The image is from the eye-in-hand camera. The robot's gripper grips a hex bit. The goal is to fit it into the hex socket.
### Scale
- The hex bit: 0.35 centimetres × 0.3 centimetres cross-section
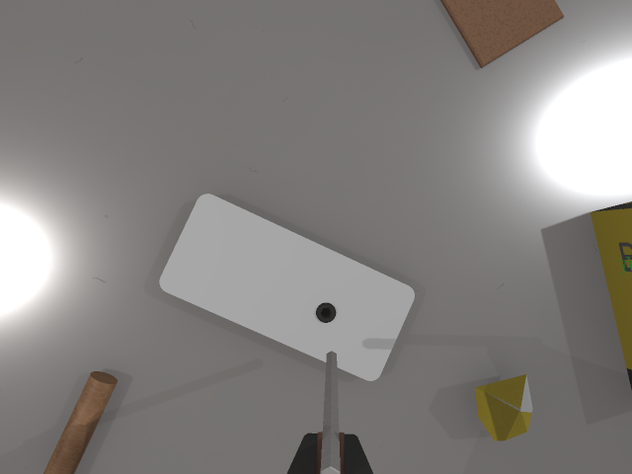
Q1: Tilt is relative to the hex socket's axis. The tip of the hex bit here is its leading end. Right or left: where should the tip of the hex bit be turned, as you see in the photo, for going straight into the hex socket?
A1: left
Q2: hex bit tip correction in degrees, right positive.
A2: -7
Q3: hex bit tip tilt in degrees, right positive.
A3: 7
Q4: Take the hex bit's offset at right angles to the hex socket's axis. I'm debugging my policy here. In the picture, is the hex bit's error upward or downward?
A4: Downward
